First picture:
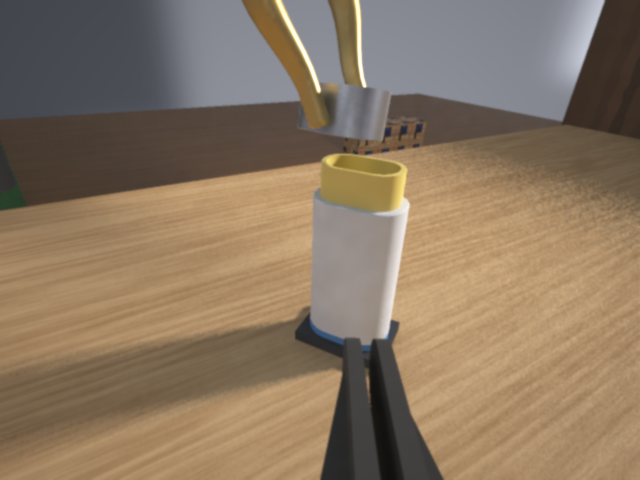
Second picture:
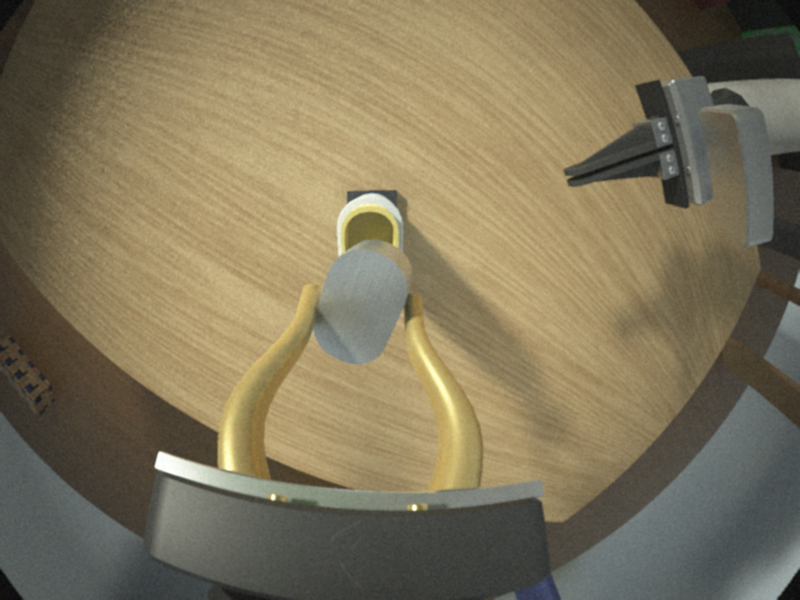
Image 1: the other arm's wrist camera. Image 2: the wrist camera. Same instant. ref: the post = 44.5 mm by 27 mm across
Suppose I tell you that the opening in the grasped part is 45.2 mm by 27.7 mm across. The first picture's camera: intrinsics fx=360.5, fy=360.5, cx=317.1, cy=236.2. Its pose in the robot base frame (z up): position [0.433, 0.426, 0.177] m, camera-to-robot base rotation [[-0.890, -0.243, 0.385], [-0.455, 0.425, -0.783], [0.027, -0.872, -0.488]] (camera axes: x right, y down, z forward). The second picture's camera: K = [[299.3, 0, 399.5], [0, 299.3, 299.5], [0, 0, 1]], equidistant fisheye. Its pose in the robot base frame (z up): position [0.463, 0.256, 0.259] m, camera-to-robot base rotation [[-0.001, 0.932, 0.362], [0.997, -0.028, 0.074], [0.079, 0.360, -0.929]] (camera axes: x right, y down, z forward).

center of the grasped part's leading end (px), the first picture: (338, 133)
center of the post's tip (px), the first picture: (363, 164)
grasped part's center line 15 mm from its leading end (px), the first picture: (342, 103)
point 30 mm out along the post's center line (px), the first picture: (368, 103)
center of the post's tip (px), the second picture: (370, 252)
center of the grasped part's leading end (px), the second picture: (369, 292)
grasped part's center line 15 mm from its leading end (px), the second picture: (361, 304)
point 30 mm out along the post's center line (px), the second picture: (368, 269)
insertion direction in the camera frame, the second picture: [-0.08, -0.36, 0.93]
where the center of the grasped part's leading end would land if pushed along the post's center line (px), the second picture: (369, 283)
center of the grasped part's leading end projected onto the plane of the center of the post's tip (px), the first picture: (337, 159)

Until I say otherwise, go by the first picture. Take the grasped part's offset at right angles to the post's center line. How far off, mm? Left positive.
13.9 mm

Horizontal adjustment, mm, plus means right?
13.9 mm

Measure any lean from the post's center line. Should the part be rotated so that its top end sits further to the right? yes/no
no

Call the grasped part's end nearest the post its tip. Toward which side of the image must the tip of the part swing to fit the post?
Right

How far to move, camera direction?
5.9 mm toward the camera.

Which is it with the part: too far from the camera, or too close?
Too far from the camera, 5.9 mm.

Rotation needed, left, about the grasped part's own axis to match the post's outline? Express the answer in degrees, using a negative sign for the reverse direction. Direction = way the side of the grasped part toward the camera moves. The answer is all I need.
-22.3

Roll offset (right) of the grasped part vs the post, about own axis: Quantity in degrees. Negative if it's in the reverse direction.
-22.3

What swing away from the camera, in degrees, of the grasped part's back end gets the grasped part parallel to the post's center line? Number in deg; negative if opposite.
-10.2

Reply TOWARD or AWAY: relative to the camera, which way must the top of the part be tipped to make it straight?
TOWARD

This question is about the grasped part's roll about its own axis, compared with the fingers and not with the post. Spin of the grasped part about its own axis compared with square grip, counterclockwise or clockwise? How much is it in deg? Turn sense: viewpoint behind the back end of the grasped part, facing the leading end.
14.8° clockwise
